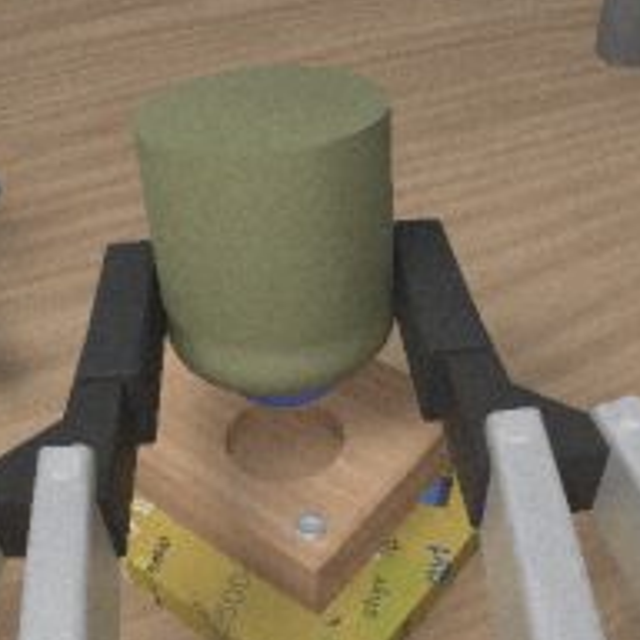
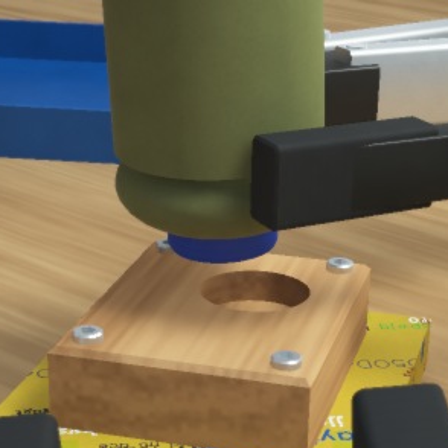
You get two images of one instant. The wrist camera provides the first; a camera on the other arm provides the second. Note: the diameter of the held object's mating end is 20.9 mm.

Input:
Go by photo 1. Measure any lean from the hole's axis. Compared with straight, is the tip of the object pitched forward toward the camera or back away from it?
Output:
The tip is pitched forward toward the camera.

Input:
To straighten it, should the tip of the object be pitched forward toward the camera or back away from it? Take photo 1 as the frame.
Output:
The tip should be pitched back away from the camera.

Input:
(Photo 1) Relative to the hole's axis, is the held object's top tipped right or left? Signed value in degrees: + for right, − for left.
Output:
-1

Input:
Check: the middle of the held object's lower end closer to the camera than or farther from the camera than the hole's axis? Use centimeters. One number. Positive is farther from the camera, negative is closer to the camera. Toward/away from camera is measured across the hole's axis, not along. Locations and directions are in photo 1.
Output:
0.65

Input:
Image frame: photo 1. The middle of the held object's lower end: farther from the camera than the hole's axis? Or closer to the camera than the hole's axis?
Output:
farther
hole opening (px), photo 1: (284, 437)
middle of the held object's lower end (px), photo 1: (286, 370)
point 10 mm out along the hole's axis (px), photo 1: (281, 397)
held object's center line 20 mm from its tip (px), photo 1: (276, 275)
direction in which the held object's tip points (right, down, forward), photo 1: [0.07, 0.87, 0.48]
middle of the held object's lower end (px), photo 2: (223, 242)
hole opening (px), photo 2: (254, 290)
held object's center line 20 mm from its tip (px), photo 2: (219, 140)
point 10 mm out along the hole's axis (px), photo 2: (256, 241)
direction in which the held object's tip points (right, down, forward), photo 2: [0.03, 0.87, 0.49]
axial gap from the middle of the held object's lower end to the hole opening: 1.03 cm
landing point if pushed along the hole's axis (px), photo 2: (222, 293)
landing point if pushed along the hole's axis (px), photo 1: (289, 411)
